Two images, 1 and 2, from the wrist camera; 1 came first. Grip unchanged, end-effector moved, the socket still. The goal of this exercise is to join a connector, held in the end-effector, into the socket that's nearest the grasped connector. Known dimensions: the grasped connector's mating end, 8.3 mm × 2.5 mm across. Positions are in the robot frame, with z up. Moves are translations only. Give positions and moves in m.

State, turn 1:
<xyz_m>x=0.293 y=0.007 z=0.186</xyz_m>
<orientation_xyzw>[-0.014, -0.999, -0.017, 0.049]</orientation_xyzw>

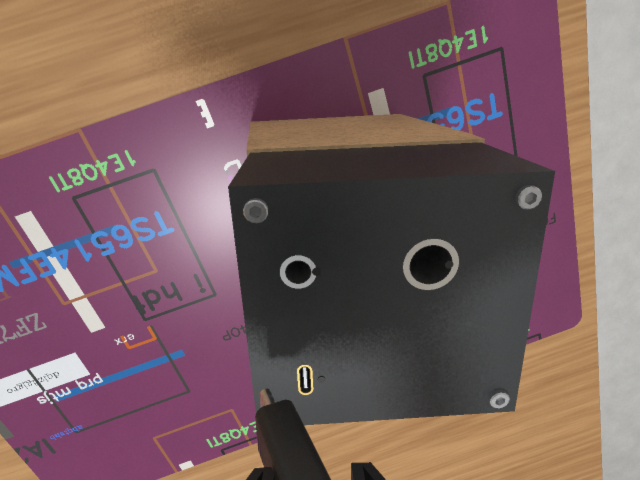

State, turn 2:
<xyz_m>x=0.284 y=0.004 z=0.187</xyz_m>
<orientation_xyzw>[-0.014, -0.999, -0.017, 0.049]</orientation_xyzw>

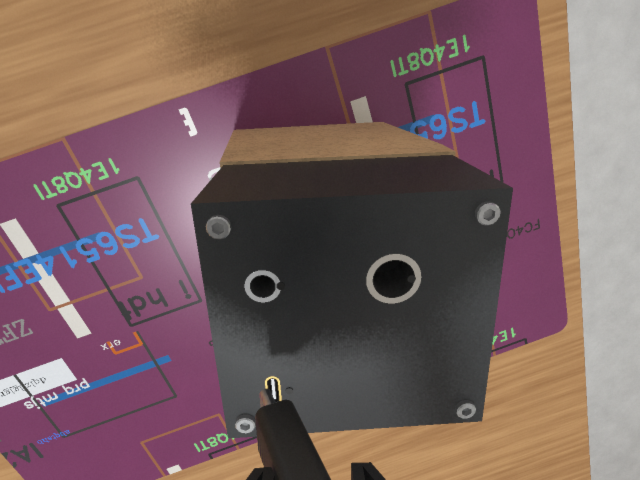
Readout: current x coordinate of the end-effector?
0.284
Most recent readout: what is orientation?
[-0.014, -0.999, -0.017, 0.049]
